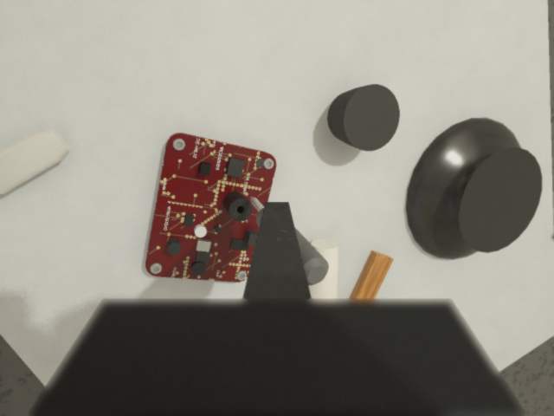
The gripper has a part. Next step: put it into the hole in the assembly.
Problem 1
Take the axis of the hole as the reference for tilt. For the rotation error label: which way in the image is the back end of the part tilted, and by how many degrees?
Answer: Right, 4°

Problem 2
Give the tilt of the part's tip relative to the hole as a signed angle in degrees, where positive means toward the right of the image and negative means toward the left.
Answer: -4°

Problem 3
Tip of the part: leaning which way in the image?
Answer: Left

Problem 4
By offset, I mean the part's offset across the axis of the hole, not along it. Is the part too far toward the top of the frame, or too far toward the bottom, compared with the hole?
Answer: Too far toward the top

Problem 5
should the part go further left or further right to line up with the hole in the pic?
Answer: further left

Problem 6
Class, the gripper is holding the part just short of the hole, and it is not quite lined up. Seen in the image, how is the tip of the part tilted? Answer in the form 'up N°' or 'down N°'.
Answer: up 9°

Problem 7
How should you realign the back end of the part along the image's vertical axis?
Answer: Tilt it up
